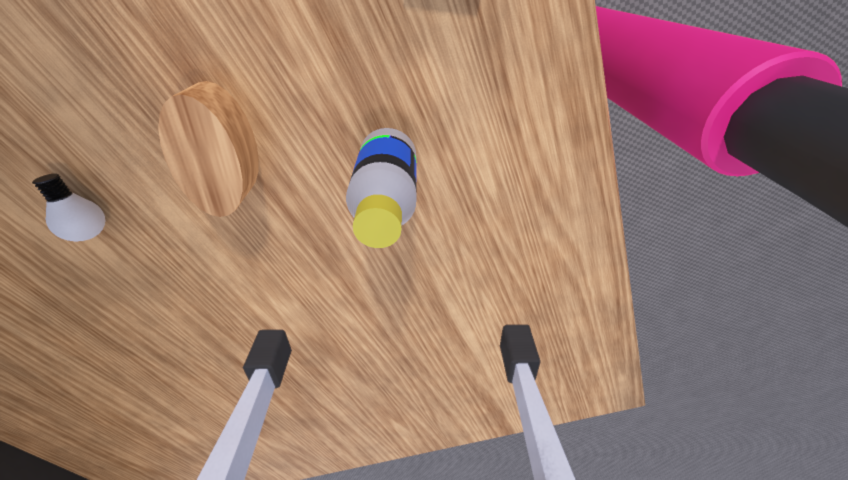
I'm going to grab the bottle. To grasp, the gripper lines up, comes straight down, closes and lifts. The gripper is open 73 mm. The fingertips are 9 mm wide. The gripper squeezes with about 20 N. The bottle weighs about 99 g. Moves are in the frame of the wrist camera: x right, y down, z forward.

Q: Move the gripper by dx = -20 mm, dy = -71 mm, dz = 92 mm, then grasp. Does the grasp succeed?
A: No.
